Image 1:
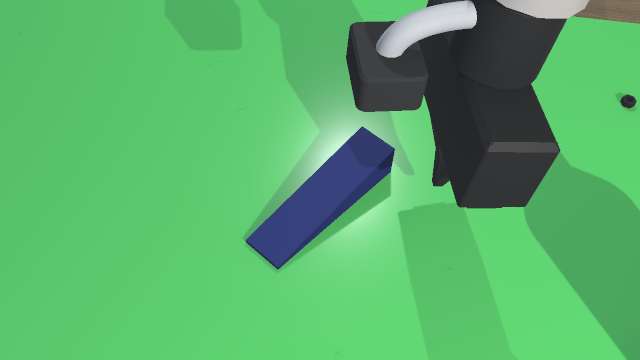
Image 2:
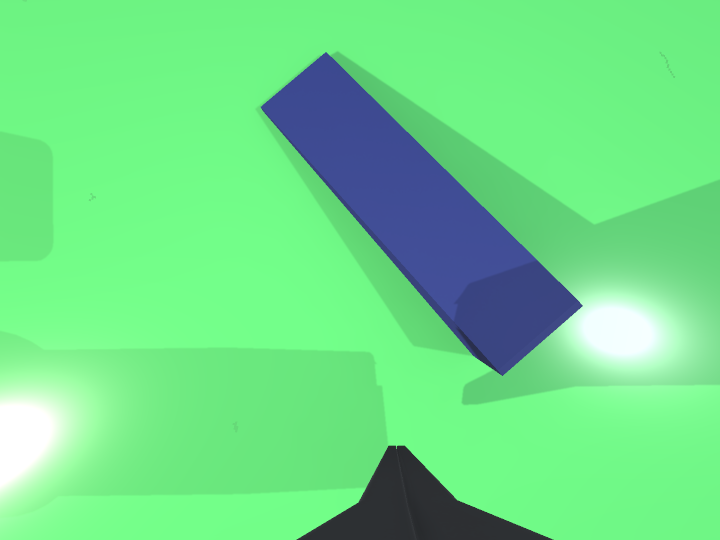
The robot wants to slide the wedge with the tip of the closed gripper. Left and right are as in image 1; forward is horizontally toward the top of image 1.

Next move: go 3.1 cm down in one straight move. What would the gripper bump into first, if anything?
The table
